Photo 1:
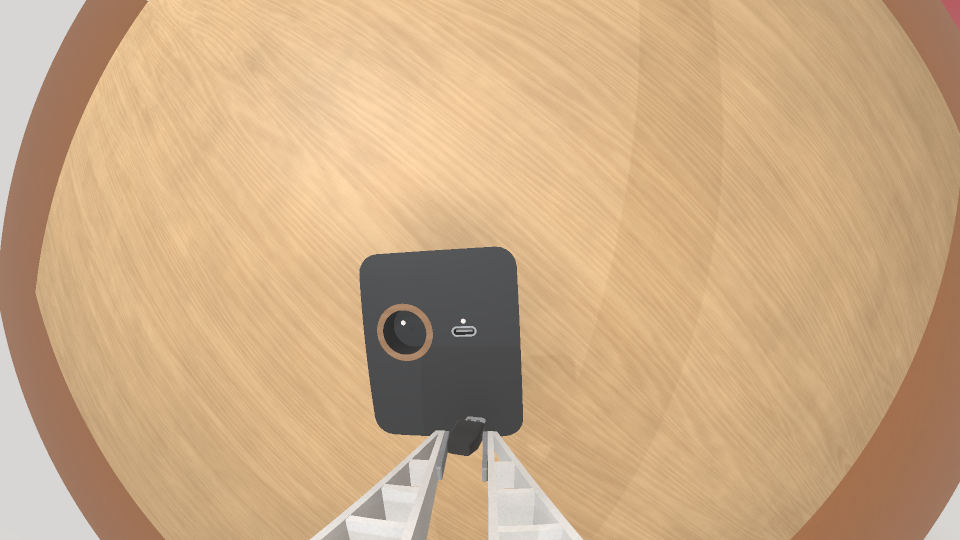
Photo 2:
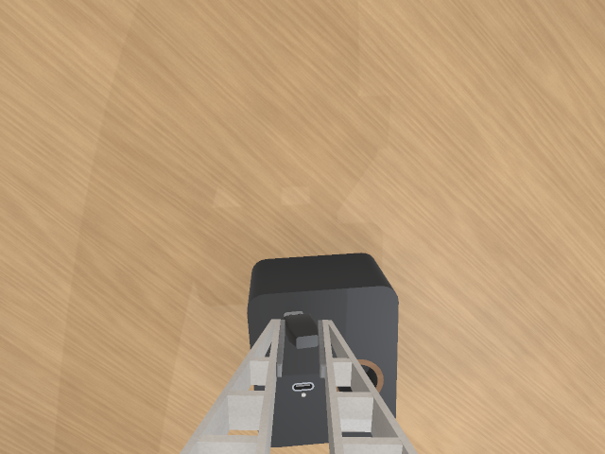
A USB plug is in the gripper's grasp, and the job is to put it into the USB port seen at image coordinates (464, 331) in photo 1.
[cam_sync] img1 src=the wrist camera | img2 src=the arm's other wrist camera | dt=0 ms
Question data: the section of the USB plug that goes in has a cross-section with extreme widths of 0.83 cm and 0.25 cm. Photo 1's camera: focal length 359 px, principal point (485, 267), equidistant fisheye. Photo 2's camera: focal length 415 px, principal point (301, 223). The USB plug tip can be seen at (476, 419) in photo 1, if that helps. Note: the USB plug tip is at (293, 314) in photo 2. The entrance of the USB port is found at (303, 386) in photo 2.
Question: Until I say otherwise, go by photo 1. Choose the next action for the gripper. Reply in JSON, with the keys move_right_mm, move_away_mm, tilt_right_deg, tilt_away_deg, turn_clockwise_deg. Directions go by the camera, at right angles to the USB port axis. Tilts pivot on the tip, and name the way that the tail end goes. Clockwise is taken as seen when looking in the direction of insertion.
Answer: {"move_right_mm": -16.9, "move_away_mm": -34.1, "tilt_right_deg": 8, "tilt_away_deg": -7, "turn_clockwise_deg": -3}
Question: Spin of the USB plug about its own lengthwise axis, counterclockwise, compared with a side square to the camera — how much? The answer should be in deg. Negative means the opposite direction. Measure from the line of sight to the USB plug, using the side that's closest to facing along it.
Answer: 26
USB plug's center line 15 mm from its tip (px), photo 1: (465, 437)
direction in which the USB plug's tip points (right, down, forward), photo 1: [0.24, -0.09, 0.97]
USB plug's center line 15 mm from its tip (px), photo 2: (301, 330)
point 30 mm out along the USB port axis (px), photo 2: (308, 438)
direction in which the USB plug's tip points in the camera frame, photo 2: [-0.23, -0.22, 0.95]
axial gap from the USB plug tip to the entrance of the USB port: 1.7 mm
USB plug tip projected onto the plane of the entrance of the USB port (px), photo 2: (293, 312)
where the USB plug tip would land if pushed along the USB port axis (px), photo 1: (476, 417)
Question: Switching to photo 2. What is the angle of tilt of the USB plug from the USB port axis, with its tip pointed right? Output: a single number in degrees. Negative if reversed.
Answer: -10
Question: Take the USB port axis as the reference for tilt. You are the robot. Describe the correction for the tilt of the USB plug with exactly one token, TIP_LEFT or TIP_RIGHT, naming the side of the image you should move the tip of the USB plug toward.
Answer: TIP_RIGHT
